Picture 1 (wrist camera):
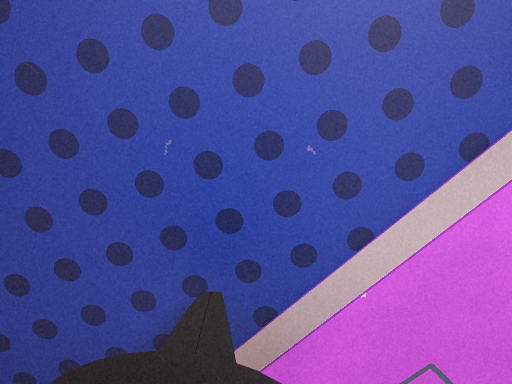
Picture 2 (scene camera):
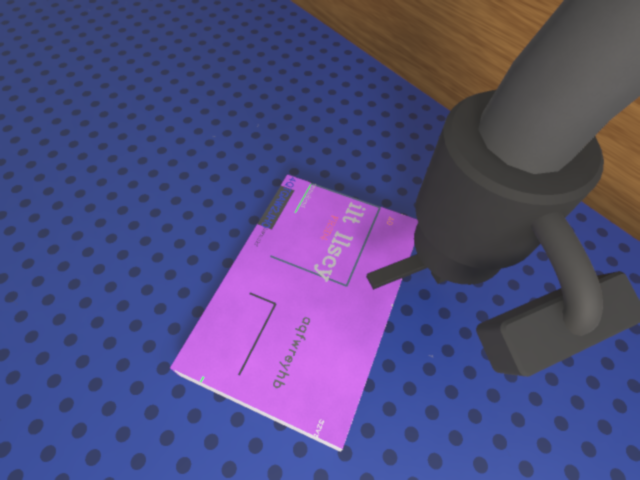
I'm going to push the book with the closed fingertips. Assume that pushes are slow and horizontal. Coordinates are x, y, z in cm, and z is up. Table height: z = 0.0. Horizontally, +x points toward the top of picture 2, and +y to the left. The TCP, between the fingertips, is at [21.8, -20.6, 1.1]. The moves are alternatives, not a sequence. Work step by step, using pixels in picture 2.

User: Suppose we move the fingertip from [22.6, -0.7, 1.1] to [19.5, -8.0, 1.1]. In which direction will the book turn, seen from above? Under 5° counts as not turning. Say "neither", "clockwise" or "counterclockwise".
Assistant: Center of mass: [309, 292]
Path: [182, 266] to [274, 304]
Looking along the push, its line passes 2.0 cm right of the center of mass.
Pushing on the right turns it counterclockwise.
Answer: counterclockwise

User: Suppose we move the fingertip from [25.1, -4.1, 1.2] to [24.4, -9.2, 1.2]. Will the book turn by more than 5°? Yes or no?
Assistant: Center of mass: [309, 292]
Path: [230, 238] to [292, 246]
Looking along the push, its line passes 3.7 cm left of the center of mass.
Pushing on the left turns it clockwise.
Answer: Yes

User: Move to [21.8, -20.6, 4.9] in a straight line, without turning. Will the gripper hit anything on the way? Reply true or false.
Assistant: Path of the gripper's tip: [437, 278] to [452, 254]
Height above the table: 1.1 cm to 4.9 cm
Nothing is in the way.
Answer: false

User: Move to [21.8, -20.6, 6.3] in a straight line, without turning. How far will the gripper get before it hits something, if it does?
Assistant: Path of the gripper's tip: [437, 278] to [458, 244]
Height above the table: 1.1 cm to 6.3 cm
Nothing is in the way.
Answer: All the way

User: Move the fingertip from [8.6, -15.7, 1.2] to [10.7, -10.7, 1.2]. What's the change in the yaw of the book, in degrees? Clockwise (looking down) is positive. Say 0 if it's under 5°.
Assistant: Center of mass: [309, 292]
Path: [389, 472] to [308, 433]
Looking along the push, its line passes 9.0 cm left of the center of mass.
Pushing on the left turns it clockwise.
Answer: 11

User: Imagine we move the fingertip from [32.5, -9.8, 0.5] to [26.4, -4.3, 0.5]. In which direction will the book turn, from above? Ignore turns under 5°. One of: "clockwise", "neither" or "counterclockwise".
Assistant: Center of mass: [309, 292]
Path: [302, 174] to [235, 229]
Looking along the push, its line passes 8.7 cm right of the center of mass.
Pushing on the right turns it counterclockwise.
Answer: counterclockwise

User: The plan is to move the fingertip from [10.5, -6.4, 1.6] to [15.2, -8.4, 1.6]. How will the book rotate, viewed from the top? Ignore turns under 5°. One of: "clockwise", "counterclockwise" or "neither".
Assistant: Center of mass: [309, 292]
Path: [239, 436] to [275, 360]
The line of the push goes through the center of mass.
That leaves almost no lever to turn it.
Answer: neither
